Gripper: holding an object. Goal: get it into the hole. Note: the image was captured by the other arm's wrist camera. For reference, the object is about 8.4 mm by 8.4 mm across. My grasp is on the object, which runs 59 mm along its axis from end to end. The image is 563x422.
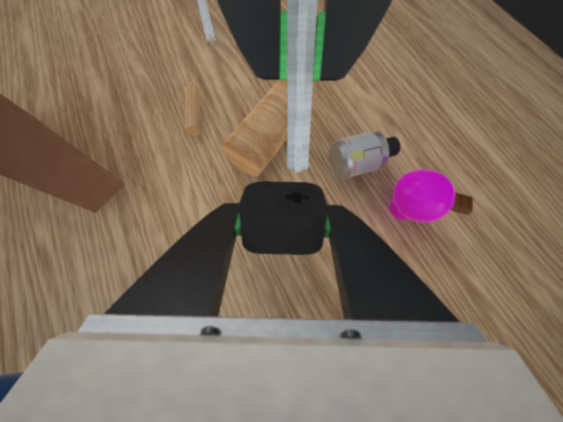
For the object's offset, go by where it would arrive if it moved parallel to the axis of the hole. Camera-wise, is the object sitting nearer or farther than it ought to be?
farther
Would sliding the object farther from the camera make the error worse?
Yes
